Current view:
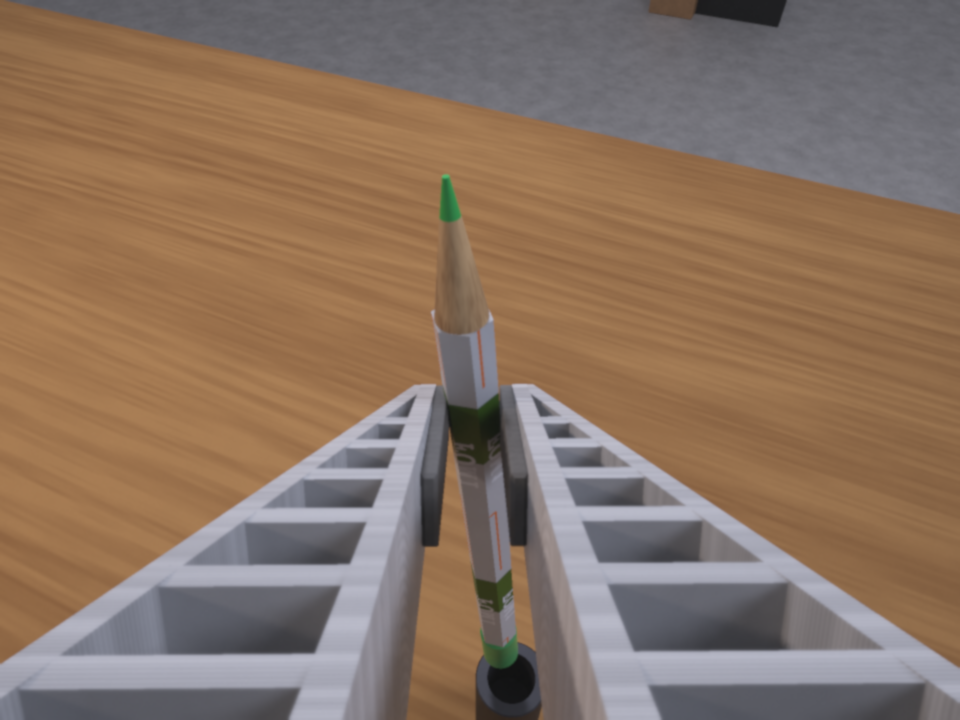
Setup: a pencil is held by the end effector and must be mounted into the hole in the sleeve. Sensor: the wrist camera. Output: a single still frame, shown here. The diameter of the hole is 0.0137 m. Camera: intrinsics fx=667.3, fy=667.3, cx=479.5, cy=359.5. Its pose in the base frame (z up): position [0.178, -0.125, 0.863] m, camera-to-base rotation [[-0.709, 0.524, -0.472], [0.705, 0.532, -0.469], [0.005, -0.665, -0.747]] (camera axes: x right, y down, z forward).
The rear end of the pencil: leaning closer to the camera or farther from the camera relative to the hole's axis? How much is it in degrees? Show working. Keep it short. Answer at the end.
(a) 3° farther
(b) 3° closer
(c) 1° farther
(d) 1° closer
Lower end at [500, 651]
50 mm back along its center line: [490, 560]
If it were straight, that would be at [507, 574]
The difference has a component of 11.3 px farther from the camera
At about 4.33 px/mm, that's 11.3 / 4.33 = 2.6 mm
Its rear end leans asin(2.6 / 50) = 3° that way, so its lower end points closer to the camera
So: a

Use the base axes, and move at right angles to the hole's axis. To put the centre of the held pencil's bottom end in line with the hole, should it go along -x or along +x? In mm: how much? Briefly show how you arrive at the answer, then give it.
Move right ≈ 3.7 mm, along [-0.61, 0.79, 0.00]
Move farther from the camera ≈ -2.9 mm, along [-0.79, -0.61, 0.00]
x: 3.7 × -0.61 + -2.9 × -0.79 = 0.0 mm
So: 0.0 mm

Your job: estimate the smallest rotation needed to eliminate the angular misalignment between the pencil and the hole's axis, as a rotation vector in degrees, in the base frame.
[-6, 0, 0]

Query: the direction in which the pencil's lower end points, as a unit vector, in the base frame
[-0.01, 0.10, -1.00]

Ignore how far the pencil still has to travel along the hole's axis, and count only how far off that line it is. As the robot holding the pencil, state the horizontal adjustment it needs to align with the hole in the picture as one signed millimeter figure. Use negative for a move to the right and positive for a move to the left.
-3.7 mm

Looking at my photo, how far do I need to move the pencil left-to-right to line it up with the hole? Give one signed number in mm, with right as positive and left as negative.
+3.7 mm

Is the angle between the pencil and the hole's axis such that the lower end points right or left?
right

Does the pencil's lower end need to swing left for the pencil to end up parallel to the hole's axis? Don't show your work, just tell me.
yes

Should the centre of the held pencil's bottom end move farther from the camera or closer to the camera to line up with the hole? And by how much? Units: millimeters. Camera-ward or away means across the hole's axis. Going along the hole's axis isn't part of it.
closer, 2.9 mm

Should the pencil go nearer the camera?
Yes

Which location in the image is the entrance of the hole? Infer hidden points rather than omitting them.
[511, 677]

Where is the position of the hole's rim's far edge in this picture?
[513, 652]

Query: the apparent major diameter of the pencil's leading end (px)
28 px

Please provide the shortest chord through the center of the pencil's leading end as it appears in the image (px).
27 px

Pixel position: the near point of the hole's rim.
[508, 703]

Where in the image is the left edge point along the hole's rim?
[487, 674]

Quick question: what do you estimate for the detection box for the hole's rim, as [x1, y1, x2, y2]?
[487, 652, 535, 703]

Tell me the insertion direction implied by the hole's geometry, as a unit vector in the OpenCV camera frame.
[0.00, 0.67, 0.75]

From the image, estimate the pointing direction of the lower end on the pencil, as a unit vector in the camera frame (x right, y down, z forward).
[0.07, 0.71, 0.70]

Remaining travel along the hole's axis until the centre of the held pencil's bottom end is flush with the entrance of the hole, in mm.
11.1 mm

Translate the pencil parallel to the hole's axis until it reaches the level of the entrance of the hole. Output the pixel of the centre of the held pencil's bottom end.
[499, 664]
